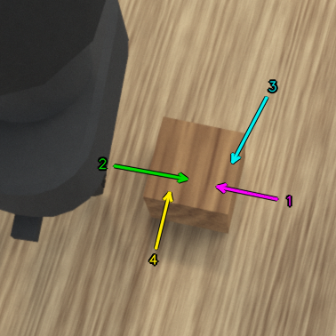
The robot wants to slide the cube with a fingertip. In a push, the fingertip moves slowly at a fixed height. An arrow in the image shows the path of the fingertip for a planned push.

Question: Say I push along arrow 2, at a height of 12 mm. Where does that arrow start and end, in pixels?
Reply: From (114, 166) to (186, 178)

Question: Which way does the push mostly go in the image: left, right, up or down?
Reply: right

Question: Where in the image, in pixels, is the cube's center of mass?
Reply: (196, 176)

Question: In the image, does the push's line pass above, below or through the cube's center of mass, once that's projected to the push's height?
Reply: Through it

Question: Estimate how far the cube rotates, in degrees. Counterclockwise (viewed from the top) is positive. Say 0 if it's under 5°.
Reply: 0
